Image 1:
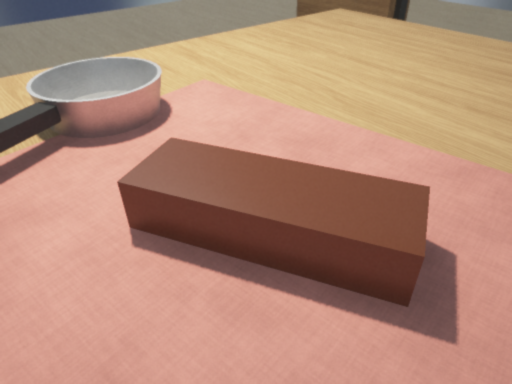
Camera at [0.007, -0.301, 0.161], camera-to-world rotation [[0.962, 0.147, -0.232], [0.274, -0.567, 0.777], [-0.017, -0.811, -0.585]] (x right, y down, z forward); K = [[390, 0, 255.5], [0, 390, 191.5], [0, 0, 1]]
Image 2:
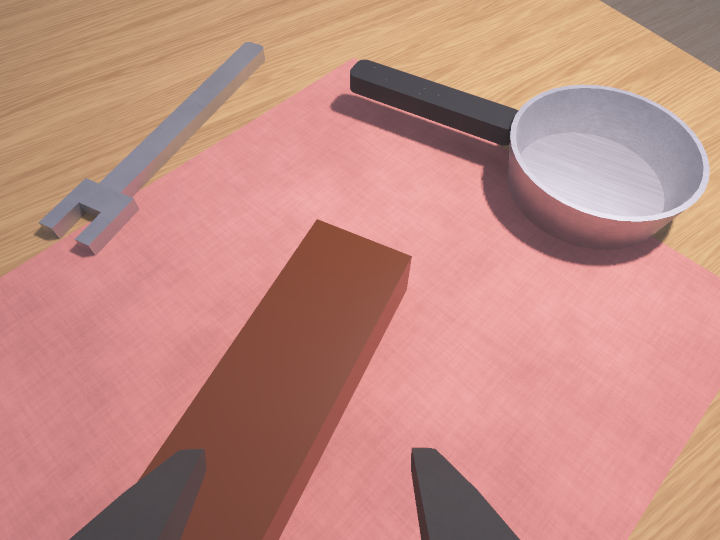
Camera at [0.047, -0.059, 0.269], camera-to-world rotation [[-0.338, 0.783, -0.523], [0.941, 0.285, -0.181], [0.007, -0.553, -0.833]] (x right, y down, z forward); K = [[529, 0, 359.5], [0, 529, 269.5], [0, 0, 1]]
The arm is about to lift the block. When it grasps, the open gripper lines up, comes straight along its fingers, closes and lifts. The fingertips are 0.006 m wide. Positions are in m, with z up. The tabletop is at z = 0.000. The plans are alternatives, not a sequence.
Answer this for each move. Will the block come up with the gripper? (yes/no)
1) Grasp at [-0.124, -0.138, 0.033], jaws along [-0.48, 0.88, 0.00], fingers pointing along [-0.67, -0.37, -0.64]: no
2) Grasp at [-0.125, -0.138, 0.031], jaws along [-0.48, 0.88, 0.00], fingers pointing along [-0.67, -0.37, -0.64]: no
